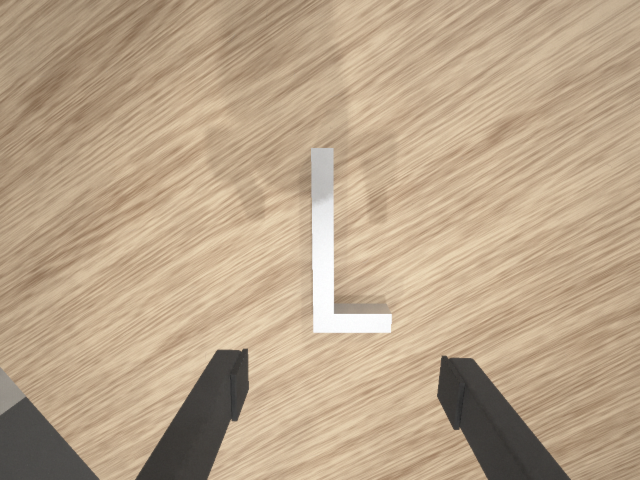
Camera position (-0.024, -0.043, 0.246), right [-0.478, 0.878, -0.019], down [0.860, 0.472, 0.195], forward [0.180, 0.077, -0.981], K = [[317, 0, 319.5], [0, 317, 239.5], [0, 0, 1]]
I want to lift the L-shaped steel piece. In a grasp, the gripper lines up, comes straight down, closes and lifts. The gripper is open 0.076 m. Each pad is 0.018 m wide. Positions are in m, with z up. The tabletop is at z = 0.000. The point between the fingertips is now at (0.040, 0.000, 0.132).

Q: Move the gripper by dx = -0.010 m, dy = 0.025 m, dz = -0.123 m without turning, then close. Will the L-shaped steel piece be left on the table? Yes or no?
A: Yes

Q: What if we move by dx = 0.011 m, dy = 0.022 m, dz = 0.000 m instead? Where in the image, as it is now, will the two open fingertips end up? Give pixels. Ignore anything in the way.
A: (285, 412) and (470, 419)

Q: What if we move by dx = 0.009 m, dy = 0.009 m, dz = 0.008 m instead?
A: (254, 408) and (453, 416)

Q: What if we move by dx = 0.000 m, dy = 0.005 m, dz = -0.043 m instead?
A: (276, 325) and (418, 330)

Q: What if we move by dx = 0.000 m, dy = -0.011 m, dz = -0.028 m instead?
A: (242, 324) and (398, 329)
